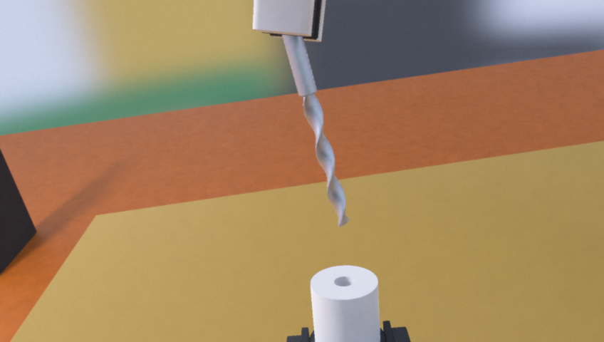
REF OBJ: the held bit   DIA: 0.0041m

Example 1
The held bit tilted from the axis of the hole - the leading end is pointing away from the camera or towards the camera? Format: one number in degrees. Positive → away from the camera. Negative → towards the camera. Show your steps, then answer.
If it were straight, the held bit would be seen about 68° from end-on
It's seen about 65° from end-on
Its rear end leans 68 - 65 = 3° towards the camera, so its leading end points away from the camera
Answer: 3
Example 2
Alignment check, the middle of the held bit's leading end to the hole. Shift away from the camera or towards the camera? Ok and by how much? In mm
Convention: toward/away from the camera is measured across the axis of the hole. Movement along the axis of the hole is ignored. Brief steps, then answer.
Leading end at [343, 222], hole at [343, 281]
Gap along the axis ≈ 12.1 mm
Pushed straight in, it lands at [346, 267]
Its miss has a component of 13.5 px away from the camera
Scale that way ≈ 2.02 px/mm
Offset = 13.5 / 2.02 = 6.7 mm
Answer: 6.7 mm towards
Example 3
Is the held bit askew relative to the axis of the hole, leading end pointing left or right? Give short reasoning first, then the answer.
Leading end at [343, 222]
30 mm back along its center line: [310, 103]
If it were straight, that would be at [335, 98]
The difference has a component of 25.2 px left
At about 4.48 px/mm, that's 25.2 / 4.48 = 5.6 mm
Its rear end leans asin(5.6 / 30) = 11° that way, so its leading end points right
Answer: Right
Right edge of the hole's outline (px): [353, 280]
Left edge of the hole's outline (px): [334, 281]
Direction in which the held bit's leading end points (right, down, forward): [0.27, 0.91, 0.30]
